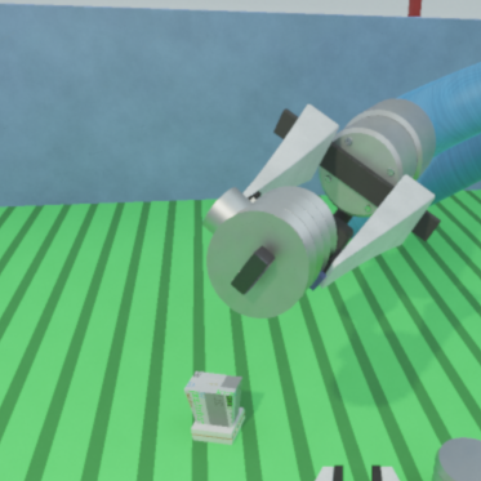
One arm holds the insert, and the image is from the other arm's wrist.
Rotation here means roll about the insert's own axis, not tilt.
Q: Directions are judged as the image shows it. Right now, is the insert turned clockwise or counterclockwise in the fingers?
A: clockwise
